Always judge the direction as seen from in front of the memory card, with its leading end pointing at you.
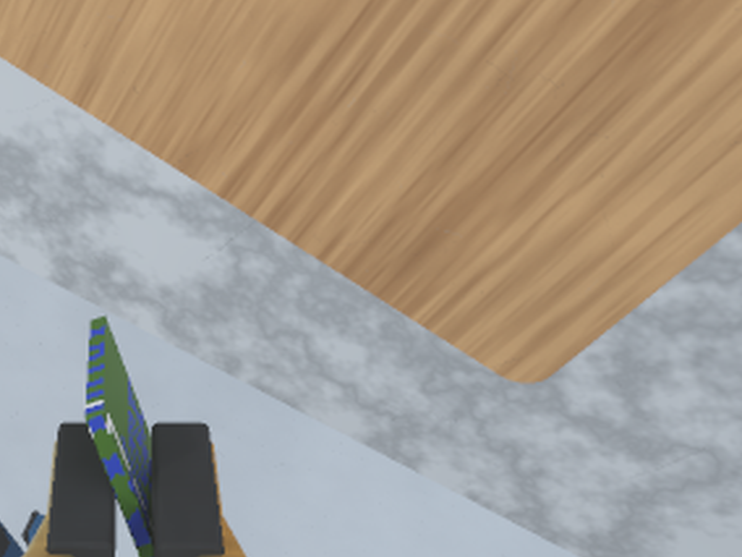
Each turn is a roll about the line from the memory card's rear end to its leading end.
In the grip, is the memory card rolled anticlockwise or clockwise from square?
Clockwise
